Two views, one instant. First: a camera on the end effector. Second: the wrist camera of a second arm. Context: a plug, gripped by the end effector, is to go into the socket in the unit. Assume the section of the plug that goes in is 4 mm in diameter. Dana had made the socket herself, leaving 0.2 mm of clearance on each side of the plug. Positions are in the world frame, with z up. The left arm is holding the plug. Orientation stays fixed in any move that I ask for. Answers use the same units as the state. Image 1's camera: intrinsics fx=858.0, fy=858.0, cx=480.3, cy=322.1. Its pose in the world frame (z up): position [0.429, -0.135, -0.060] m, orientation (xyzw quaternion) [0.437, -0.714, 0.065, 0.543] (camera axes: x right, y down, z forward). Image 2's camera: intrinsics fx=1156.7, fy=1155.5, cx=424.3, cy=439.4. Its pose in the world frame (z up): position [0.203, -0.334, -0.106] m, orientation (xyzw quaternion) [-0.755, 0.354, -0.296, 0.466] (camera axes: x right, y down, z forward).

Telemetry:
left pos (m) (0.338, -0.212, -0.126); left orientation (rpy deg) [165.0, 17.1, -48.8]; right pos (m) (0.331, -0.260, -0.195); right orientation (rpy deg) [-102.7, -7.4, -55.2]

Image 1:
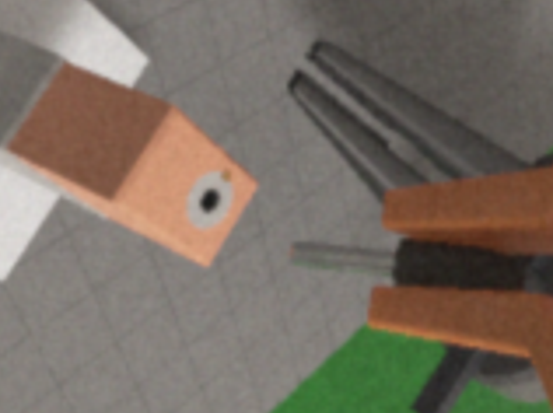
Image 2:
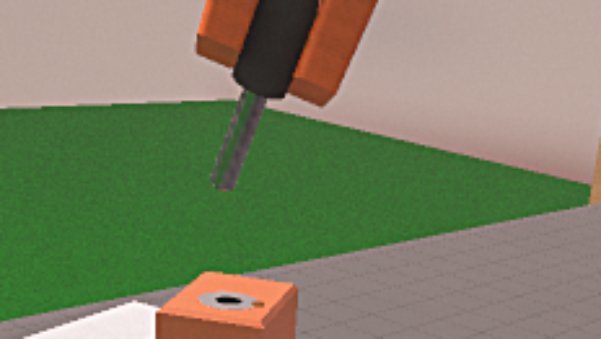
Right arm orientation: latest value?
[-102.7, -7.4, -55.2]
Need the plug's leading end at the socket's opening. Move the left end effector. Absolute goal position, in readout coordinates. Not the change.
(0.340, -0.213, -0.145)
